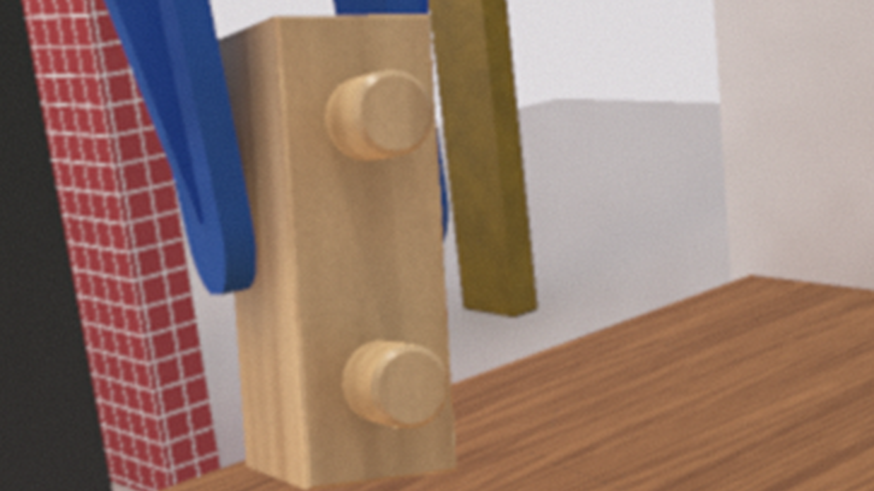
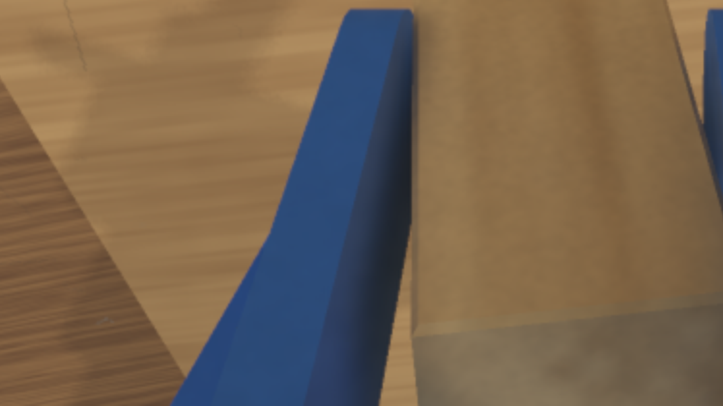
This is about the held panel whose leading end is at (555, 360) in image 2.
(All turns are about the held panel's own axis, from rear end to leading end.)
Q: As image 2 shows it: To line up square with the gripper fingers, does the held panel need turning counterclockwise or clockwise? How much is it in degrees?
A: Clockwise, 7°
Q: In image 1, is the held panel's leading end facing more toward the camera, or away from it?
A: Toward
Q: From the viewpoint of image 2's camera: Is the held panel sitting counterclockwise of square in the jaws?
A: Yes
